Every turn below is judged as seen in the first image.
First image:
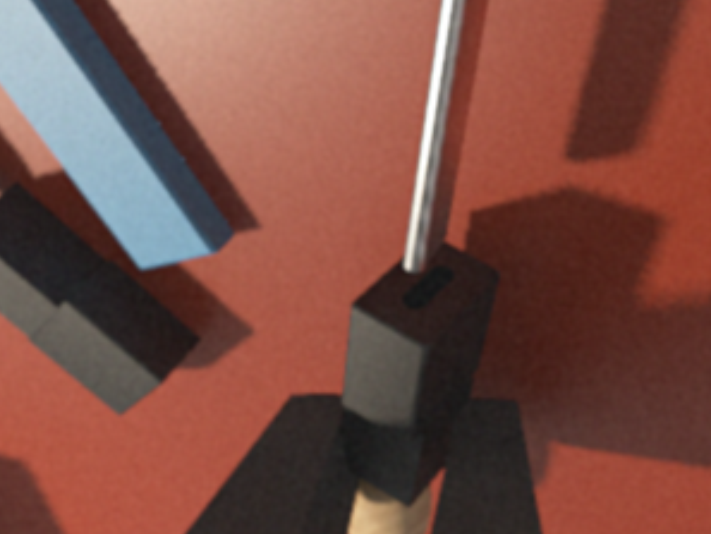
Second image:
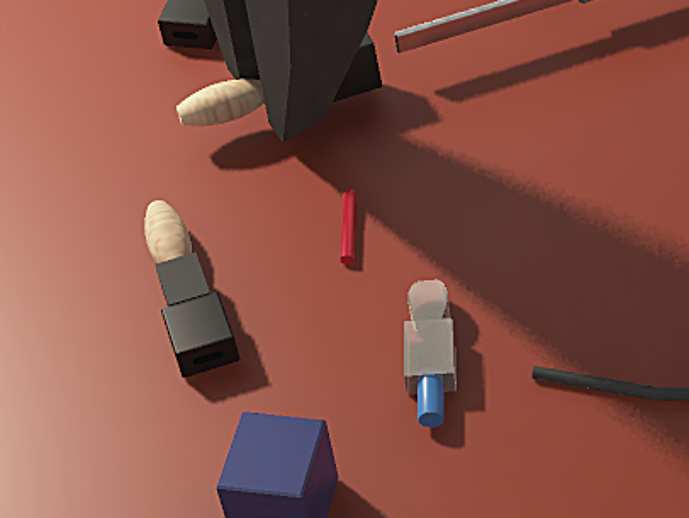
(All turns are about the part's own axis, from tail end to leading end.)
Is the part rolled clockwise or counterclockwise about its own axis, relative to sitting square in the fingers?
clockwise

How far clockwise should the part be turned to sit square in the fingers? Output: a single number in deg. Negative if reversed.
-26
